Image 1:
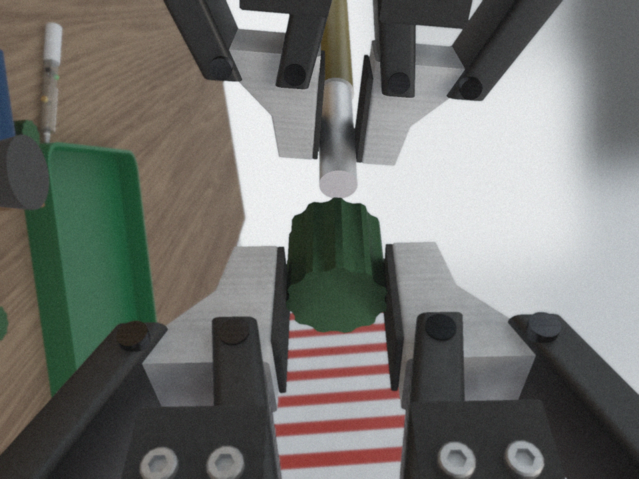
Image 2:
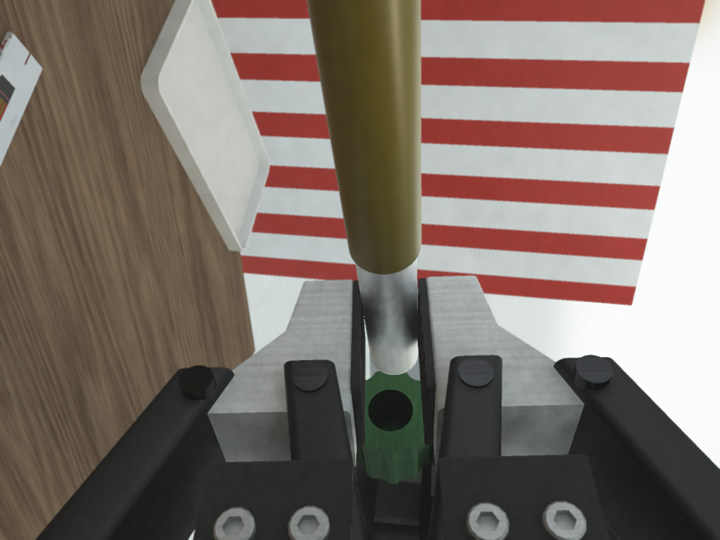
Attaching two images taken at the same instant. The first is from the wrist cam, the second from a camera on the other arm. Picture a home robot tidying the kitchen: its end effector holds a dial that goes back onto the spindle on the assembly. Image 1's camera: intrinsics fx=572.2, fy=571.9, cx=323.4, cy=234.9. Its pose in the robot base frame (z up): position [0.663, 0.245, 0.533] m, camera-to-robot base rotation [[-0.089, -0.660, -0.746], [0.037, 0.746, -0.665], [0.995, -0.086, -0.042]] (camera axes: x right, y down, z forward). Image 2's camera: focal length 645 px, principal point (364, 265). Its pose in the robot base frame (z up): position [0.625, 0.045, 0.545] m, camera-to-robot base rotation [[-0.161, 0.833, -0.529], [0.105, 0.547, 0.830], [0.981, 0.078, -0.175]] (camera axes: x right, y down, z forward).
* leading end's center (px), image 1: (334, 232)
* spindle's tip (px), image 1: (338, 185)
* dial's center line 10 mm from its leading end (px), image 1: (335, 270)
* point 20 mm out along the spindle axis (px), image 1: (340, 254)
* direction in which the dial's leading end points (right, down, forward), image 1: [0.00, -0.70, 0.71]
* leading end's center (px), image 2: (390, 409)
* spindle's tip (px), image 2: (394, 352)
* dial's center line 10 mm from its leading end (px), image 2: (392, 429)
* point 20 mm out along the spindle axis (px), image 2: (397, 394)
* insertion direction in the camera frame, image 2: [-0.07, -0.54, -0.84]
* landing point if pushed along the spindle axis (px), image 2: (386, 374)
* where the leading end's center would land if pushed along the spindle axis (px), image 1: (333, 171)

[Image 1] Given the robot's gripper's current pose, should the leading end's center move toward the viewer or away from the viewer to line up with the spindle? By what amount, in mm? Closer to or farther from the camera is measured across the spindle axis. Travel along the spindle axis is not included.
4 mm away

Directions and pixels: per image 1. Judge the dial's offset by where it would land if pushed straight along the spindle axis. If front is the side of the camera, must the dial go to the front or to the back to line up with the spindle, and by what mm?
To the back, 4 mm.

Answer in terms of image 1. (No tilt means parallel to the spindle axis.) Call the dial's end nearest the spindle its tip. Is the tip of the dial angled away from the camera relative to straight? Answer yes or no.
yes

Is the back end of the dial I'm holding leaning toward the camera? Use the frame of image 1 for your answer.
Yes.
